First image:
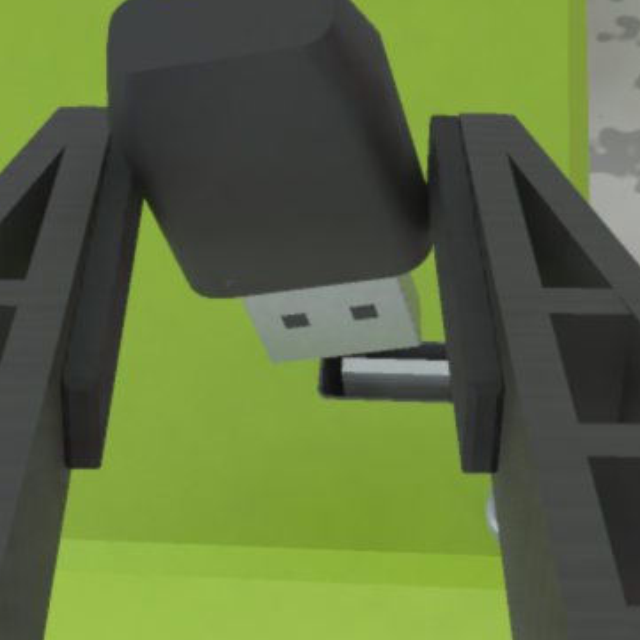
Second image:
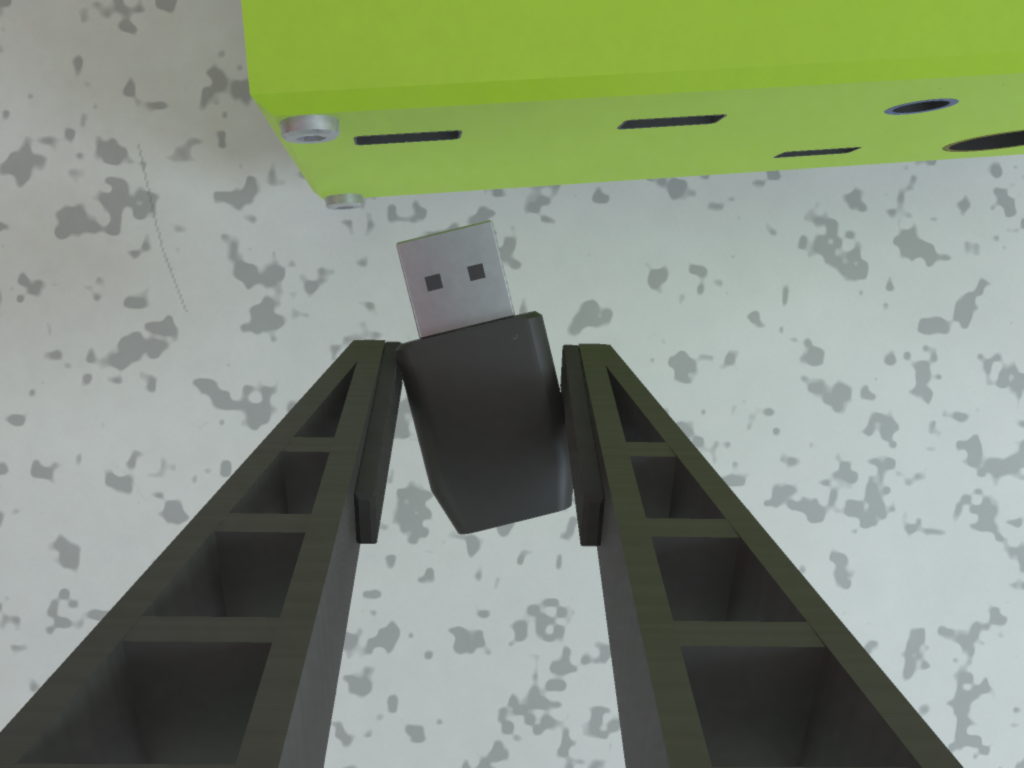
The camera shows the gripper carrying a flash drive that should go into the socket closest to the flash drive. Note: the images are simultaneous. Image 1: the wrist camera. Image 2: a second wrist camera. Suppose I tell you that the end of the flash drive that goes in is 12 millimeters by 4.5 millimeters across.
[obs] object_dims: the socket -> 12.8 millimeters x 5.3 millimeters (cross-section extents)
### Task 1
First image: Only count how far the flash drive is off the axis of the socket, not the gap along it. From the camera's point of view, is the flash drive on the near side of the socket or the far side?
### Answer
The near side.

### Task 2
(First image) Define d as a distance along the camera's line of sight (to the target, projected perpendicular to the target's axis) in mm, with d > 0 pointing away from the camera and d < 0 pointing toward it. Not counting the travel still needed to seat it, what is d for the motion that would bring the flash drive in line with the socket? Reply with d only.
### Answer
3.4

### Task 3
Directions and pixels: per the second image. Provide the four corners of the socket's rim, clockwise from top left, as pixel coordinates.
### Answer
(355, 136), (460, 130), (457, 138), (357, 144)

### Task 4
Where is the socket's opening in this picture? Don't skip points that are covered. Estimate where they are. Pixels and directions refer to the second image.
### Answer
(408, 137)

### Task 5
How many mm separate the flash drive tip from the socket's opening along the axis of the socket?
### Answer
12.4 mm

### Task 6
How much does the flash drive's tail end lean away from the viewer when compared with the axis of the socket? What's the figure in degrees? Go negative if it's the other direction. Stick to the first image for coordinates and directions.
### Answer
2

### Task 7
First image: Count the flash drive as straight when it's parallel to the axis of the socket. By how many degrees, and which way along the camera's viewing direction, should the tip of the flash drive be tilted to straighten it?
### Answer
2° away from the camera

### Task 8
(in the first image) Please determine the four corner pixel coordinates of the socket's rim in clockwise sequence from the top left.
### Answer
(325, 341), (474, 346), (472, 400), (320, 395)

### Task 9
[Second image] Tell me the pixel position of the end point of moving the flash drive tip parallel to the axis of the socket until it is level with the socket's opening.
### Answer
(435, 129)

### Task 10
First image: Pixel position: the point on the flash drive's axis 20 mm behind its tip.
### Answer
(283, 177)

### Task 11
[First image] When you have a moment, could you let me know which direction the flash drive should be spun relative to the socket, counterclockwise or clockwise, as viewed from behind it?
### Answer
Clockwise

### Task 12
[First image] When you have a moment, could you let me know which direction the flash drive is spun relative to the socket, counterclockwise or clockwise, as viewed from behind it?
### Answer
Counterclockwise

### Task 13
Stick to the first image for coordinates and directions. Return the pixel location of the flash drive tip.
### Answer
(346, 332)

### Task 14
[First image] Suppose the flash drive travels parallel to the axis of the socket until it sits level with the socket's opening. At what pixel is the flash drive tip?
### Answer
(355, 409)

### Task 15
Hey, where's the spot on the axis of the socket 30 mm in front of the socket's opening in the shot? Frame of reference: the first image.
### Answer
(382, 157)

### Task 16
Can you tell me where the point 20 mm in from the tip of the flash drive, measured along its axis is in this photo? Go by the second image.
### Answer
(483, 390)

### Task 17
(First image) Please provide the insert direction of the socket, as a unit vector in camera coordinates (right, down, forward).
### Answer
[0.06, 0.59, 0.80]

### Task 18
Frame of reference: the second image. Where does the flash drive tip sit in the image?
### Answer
(444, 232)

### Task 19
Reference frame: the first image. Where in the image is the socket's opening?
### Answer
(397, 370)

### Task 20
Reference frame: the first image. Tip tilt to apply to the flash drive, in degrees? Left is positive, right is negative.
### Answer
+9°

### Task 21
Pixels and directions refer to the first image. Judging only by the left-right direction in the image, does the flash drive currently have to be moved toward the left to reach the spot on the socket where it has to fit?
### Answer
No

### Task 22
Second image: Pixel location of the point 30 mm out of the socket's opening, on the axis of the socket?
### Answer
(428, 376)
